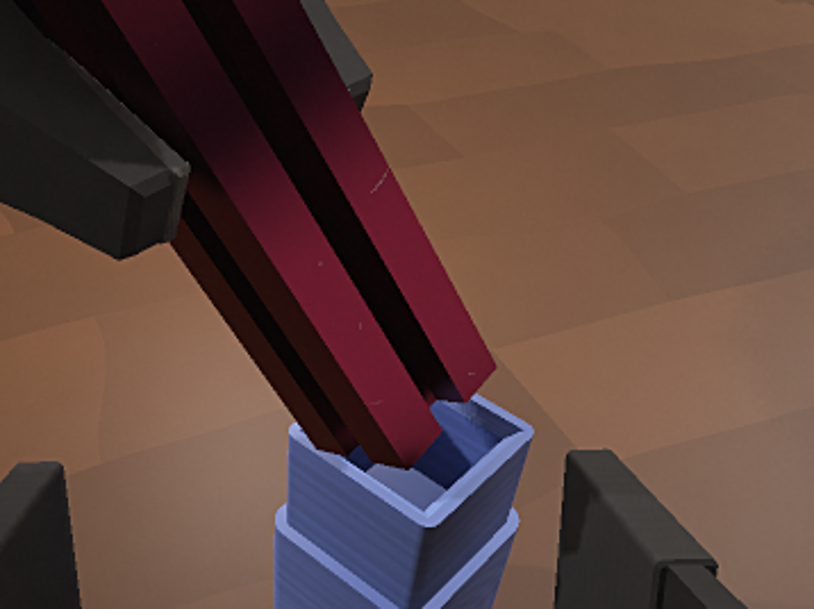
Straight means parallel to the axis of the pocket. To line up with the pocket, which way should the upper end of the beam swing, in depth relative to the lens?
Toward the lens
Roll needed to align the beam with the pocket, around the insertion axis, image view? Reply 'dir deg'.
ccw 2
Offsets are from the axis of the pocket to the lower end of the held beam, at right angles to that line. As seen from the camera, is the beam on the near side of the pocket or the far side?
near
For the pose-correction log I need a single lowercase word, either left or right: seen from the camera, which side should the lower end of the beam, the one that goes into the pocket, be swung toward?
left
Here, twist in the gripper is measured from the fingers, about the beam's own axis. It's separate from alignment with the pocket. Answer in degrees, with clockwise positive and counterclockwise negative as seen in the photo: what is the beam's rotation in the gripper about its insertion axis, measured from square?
+8°
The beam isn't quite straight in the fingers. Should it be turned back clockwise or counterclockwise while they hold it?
It should be turned back counterclockwise, 8 degrees.
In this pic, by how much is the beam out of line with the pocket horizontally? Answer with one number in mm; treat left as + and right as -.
+1.7 mm
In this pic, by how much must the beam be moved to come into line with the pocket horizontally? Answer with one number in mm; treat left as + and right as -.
-1.7 mm
